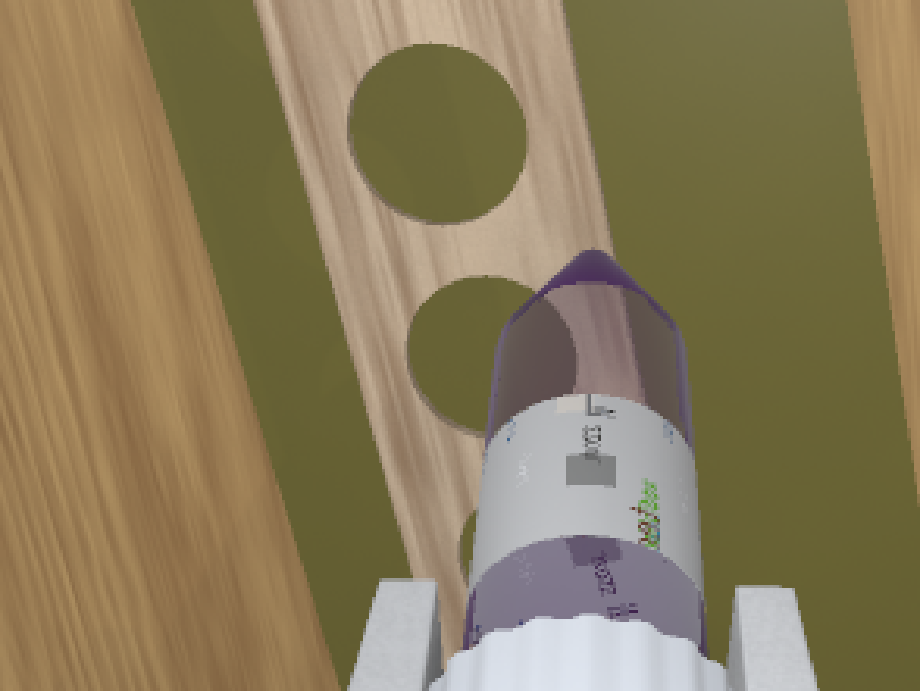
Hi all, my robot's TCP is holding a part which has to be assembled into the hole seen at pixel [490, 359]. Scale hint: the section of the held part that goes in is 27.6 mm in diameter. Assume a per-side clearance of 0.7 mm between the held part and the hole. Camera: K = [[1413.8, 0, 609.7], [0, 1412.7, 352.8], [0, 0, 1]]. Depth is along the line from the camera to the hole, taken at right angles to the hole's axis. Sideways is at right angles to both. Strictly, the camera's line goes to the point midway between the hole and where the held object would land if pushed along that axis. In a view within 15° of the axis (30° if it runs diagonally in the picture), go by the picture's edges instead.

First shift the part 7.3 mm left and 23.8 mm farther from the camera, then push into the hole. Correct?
Not yet. Tilt the part's back end 14 degrees left and 11 degrees closer to the camera, pivoting on its tip. Then make that move, and slide it straight in.

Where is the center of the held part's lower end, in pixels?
(593, 267)

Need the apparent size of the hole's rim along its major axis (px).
175 px

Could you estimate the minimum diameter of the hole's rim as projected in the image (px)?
159 px

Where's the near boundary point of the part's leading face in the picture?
(603, 251)

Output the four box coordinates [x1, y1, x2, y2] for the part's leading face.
[571, 249, 615, 285]

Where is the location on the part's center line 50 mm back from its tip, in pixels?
(588, 479)

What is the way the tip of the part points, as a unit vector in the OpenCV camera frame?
[0.00, -0.60, 0.80]

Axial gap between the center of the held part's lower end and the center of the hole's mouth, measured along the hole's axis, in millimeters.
3.1 mm

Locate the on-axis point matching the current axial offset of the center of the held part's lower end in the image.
(486, 366)

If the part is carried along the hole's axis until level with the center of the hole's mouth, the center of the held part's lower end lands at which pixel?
(596, 262)

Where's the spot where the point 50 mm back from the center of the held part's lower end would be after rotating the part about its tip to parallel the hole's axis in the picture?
(535, 384)
